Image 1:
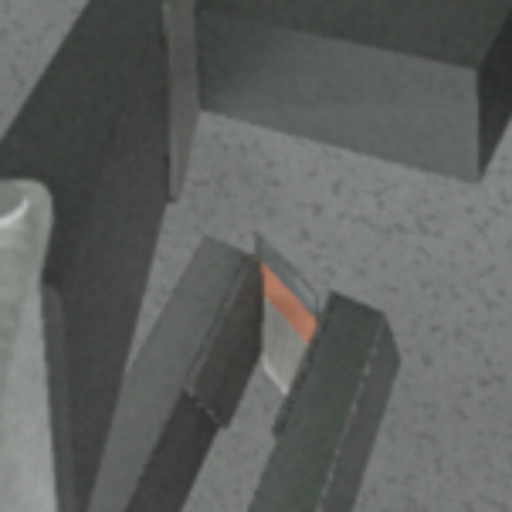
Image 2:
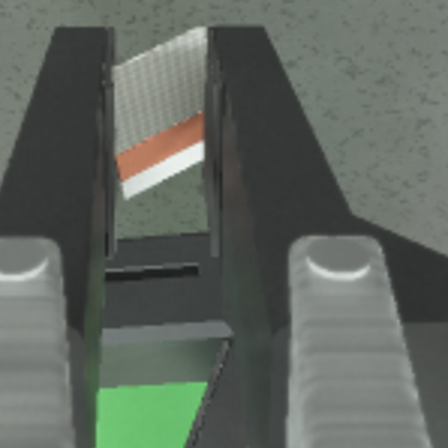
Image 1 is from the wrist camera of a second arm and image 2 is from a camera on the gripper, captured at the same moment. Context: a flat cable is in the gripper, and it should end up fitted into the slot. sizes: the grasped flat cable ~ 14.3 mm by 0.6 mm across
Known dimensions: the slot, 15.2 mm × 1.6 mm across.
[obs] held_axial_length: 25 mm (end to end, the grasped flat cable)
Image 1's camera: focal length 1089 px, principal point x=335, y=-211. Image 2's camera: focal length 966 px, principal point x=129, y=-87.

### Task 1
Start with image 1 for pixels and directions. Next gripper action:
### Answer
Swing the flat cable's rear end 2° to the right, pivoting on its tip. Turn it 27° clockwise, as seen from its rear end. Shift the flat cable 7 mm to the right and 2 mm toward the viewer. Then push it straight in.
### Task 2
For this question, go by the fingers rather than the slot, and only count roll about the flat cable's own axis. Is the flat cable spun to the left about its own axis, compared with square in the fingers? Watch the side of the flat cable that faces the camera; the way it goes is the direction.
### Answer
Yes
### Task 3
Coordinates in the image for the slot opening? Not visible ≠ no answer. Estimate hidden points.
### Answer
x=321, y=91
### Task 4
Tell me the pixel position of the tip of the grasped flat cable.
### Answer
x=284, y=262
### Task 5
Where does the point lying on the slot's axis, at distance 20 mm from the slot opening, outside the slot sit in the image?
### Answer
x=332, y=220
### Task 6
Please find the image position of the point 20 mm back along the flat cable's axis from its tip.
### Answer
x=291, y=373
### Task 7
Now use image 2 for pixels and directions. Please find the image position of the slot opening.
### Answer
x=148, y=272
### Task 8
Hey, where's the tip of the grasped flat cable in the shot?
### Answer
x=171, y=173
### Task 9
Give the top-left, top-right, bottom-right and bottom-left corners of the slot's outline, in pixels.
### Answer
x=99, y=271, x=197, y=264, x=197, y=274, x=99, y=281
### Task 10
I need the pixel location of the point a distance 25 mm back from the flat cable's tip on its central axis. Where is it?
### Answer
x=152, y=53
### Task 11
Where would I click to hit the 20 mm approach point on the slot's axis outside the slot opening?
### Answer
x=129, y=200
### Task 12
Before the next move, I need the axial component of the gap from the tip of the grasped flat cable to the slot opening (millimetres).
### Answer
28 mm
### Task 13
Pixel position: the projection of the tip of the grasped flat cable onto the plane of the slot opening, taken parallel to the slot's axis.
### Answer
x=193, y=279
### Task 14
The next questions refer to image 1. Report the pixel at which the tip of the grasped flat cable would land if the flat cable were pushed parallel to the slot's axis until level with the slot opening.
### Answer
x=265, y=87
